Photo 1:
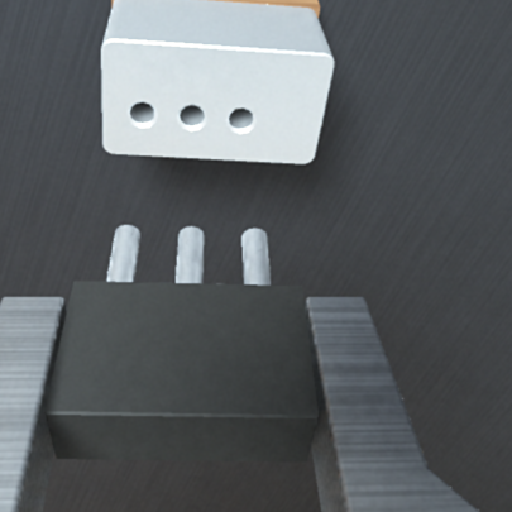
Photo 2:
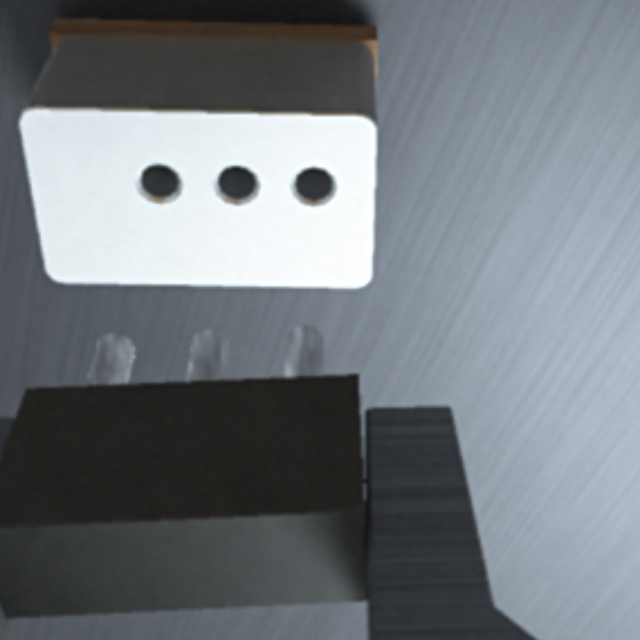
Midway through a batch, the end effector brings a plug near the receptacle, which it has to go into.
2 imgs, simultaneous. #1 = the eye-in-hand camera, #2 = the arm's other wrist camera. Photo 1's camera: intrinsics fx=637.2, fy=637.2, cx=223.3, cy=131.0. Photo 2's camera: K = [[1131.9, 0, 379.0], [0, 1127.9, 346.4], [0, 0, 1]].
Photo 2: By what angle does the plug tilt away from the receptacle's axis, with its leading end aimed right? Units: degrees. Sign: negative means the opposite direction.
-1

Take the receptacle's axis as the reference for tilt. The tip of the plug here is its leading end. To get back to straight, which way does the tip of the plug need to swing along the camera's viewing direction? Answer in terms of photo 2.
Toward the camera

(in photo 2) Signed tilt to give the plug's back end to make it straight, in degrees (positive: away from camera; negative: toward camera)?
+4°

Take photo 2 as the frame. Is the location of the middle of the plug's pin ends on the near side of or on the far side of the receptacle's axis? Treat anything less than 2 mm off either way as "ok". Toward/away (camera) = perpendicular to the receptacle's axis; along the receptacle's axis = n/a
ok

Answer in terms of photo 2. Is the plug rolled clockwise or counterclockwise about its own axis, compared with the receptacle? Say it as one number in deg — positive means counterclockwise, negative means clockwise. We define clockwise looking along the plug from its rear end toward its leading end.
3

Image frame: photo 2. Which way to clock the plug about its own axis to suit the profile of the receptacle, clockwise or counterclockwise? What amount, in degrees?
Clockwise, 3 degrees
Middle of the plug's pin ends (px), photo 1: (191, 235)
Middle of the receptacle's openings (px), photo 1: (192, 117)
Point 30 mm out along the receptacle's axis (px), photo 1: (191, 197)
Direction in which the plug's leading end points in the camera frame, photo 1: [-0.01, -0.61, 0.79]
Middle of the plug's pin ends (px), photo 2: (210, 344)
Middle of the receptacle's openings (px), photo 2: (236, 185)
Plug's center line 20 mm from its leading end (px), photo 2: (196, 444)
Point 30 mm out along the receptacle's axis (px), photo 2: (218, 296)
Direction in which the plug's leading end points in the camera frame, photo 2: [-0.05, -0.56, 0.82]
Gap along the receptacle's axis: 41 mm
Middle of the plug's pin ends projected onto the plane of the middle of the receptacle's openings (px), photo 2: (236, 183)
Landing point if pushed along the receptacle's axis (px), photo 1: (192, 118)
